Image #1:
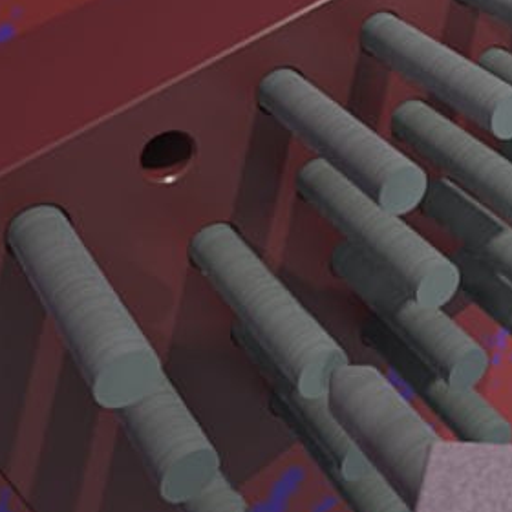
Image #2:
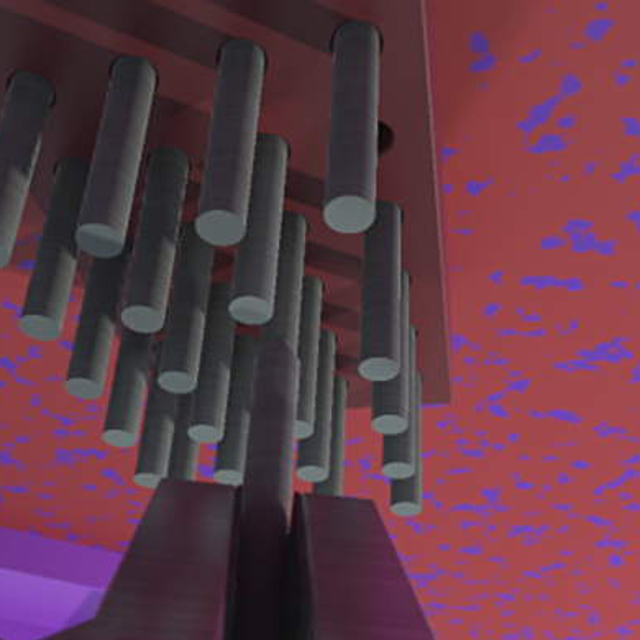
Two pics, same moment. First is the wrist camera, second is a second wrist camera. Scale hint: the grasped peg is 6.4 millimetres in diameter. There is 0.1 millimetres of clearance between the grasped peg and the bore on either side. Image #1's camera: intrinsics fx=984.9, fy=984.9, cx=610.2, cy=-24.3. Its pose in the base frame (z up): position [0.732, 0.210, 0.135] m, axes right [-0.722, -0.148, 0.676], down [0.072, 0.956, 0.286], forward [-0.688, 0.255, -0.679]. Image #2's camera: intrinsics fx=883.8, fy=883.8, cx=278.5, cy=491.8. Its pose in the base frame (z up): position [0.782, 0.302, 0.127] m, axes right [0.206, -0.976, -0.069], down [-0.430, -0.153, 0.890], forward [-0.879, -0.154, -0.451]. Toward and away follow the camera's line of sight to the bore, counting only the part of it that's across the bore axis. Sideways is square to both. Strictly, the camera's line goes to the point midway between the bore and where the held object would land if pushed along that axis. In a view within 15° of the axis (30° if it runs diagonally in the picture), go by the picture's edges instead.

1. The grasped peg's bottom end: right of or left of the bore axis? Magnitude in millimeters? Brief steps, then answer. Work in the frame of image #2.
Tip at [279, 340], bore at [370, 139]
Gap along the axis ≈ 37.7 mm
Pushed straight in, it lands at [295, 150]
Its miss has a component of 74.9 px left
Scale that way ≈ 6.26 px/mm
Offset = 74.9 / 6.26 = 12.0 mm
Answer: 12.0 mm left
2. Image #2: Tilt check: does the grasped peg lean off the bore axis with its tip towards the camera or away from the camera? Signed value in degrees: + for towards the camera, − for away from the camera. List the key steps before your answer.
If it were straight, the grasped peg would be seen about 53° from end-on
It's seen about 53° from end-on
Its rear end leans 53 - 53 = 0°
Answer: 0
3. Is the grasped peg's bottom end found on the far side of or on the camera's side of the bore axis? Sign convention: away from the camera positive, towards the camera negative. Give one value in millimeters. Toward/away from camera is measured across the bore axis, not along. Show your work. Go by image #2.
Image #2: tip at [279, 340], bore at [370, 139]
Image #1: tip at [337, 372], bore at [168, 156]
Let g be the gap along the axis, d the offset away from image #2's camera, and s the offset to the right in image #2
s ≈ -12.0 mm
In image #2 it looks 26.5 mm out along the axis: 0.66 g + 0.75 d + 0.05 s = 26.5
In image #1 it looks -2.0 mm across the axis (right is positive): 0.92 d + 0.39 s = -2.0
Solving: g = 37.8 mm, d = 2.9 mm
Answer: 2.9
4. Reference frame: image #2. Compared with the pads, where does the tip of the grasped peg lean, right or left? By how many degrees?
0°
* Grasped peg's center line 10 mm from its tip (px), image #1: [383, 425]
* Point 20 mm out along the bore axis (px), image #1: [230, 225]
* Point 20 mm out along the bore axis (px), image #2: [367, 235]
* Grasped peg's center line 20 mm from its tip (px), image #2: [268, 463]
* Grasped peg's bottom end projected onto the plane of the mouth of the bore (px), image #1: [205, 221]
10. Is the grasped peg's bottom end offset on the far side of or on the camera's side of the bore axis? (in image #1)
Far side
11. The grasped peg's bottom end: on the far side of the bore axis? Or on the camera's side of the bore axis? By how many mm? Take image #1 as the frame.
12.2 mm to the far side
